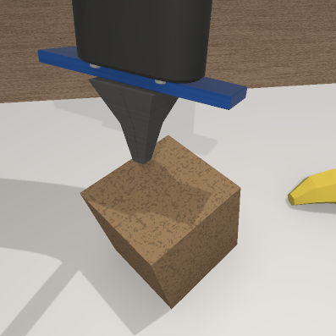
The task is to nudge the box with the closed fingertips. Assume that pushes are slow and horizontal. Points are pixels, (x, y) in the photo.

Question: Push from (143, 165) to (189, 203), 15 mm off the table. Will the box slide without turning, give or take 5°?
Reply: No.
